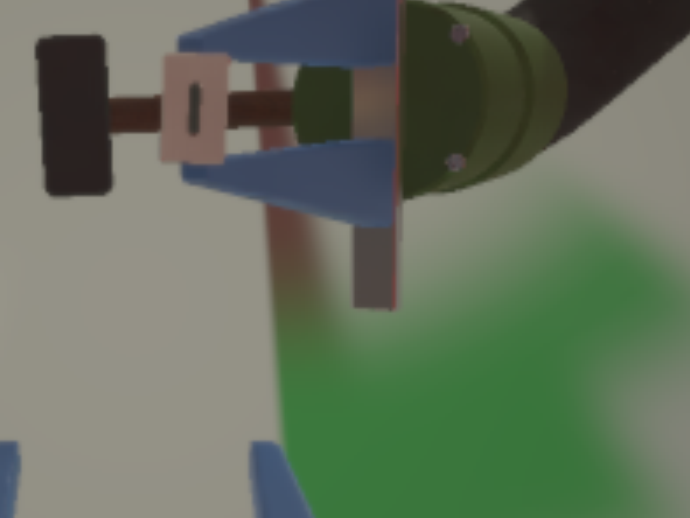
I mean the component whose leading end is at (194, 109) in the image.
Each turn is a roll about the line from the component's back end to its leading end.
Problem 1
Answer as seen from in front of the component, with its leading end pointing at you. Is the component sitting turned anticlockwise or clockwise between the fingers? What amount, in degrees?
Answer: 4.6 deg clockwise
